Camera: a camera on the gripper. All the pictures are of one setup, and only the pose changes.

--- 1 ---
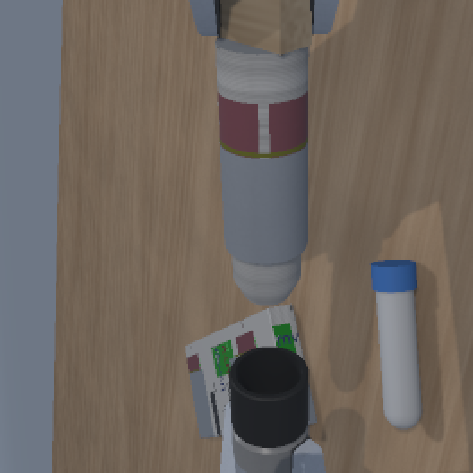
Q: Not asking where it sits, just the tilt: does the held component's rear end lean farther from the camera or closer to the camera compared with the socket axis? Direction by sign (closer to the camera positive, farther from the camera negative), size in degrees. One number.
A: 0
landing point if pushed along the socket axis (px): (269, 371)

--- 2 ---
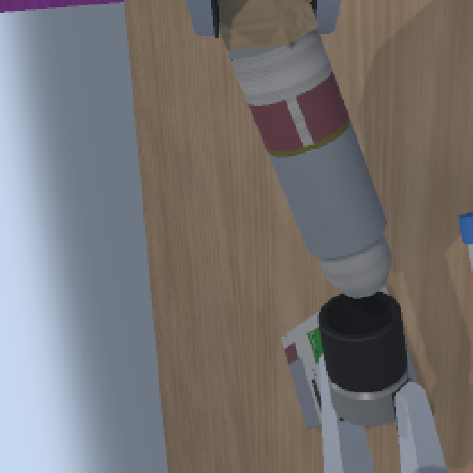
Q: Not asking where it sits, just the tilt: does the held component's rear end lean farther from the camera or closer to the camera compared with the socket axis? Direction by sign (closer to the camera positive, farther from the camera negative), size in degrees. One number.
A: -1
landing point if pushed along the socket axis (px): (369, 312)
